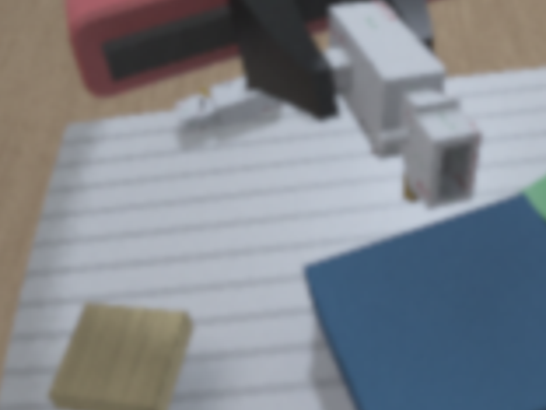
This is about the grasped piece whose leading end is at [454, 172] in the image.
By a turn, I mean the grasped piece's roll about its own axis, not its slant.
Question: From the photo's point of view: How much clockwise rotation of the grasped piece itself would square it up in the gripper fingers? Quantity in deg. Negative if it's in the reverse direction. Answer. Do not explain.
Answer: -10.1
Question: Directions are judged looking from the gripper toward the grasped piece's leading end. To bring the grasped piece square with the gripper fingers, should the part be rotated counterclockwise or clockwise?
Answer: Clockwise
